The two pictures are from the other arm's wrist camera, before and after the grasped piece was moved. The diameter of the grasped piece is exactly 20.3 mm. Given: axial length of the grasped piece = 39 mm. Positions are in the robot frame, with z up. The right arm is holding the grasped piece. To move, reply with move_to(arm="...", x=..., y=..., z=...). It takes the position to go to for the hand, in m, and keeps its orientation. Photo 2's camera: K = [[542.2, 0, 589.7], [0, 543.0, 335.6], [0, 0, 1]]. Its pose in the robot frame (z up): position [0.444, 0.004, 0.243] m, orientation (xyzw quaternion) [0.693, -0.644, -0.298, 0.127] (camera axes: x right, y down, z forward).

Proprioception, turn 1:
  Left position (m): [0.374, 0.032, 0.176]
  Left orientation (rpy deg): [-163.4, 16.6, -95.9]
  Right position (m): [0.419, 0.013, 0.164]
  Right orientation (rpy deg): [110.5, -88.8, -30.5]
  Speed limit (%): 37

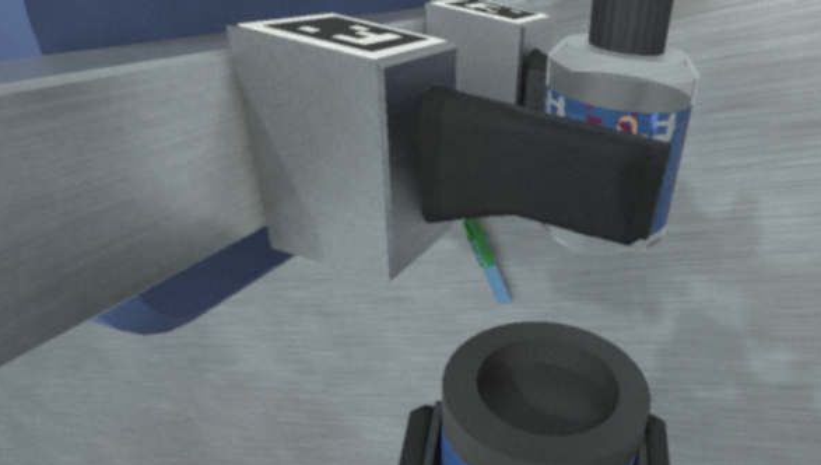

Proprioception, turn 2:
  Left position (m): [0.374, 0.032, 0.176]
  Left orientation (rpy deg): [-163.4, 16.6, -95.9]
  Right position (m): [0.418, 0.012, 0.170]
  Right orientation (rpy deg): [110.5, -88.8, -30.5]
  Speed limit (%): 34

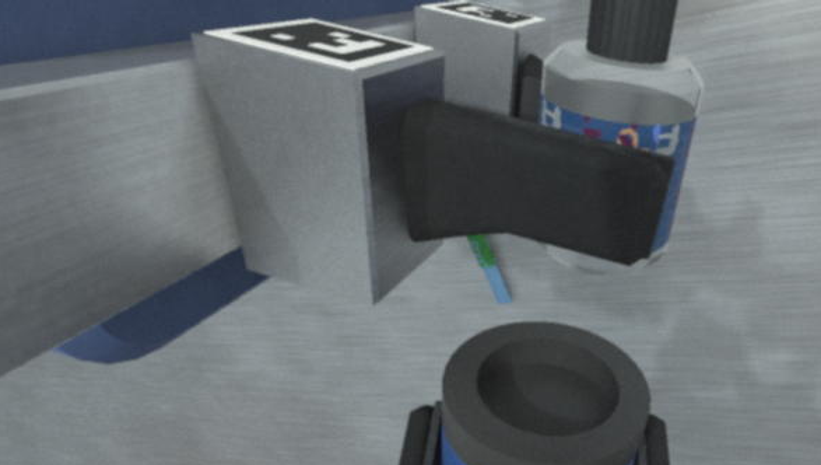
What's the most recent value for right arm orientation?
[110.5, -88.8, -30.5]
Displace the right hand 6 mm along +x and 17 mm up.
move_to(arm="right", x=0.424, y=0.012, z=0.187)
